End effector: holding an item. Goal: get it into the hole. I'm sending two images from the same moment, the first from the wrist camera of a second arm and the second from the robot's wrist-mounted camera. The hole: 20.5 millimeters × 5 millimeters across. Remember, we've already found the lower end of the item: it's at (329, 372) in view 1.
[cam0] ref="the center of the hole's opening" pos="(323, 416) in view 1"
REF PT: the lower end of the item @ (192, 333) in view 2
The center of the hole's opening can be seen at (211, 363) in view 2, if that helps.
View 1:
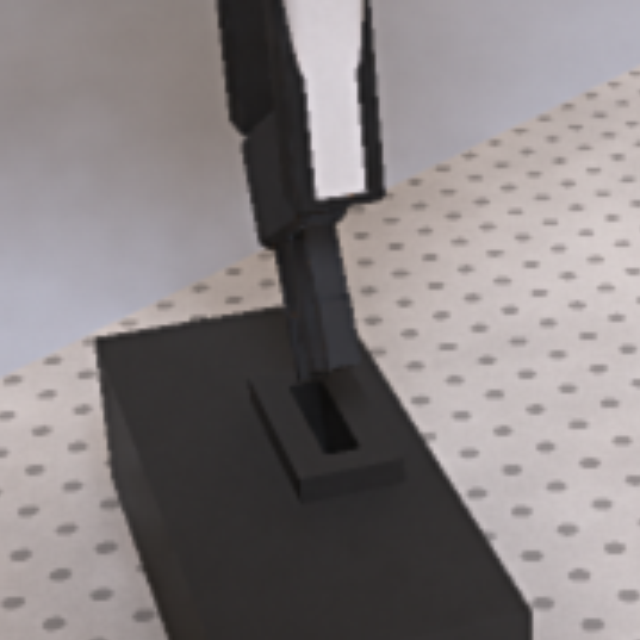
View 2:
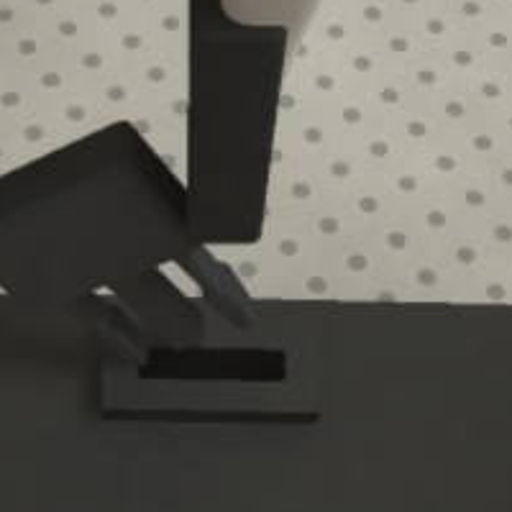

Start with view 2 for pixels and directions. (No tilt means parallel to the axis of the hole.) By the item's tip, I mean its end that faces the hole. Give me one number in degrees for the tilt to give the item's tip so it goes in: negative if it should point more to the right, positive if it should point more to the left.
+31°
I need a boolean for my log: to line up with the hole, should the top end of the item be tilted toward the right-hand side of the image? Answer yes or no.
yes
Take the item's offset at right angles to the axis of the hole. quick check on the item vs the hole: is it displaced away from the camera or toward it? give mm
away from the camera, 1.5 mm
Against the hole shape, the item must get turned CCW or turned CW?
CW
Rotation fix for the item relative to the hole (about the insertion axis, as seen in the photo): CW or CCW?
CW
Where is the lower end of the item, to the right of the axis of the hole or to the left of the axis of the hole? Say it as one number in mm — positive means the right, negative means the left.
-3.1
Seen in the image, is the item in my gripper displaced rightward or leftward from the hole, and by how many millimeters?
Leftward, 3.1 mm
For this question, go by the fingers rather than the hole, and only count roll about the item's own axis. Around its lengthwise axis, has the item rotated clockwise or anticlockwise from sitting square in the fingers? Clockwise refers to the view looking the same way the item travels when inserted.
anticlockwise
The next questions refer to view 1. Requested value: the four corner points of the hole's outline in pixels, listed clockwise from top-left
(287, 386), (322, 379), (361, 448), (324, 455)
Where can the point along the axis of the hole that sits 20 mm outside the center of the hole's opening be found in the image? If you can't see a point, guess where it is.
(313, 284)
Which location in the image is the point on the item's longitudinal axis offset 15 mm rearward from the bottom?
(309, 264)
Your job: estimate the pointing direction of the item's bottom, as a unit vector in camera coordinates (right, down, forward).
[0.19, 0.98, -0.06]
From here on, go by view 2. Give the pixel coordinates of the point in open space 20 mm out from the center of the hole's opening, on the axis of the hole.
(223, 284)
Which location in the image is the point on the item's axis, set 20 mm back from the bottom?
(111, 257)
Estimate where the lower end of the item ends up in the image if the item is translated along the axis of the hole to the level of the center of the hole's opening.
(190, 351)
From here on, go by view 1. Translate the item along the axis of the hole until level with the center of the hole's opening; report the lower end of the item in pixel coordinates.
(331, 404)
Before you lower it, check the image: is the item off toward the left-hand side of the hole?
No
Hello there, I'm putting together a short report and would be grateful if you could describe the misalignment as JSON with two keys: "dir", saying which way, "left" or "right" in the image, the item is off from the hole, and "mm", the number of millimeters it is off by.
{"dir": "right", "mm": 1.2}
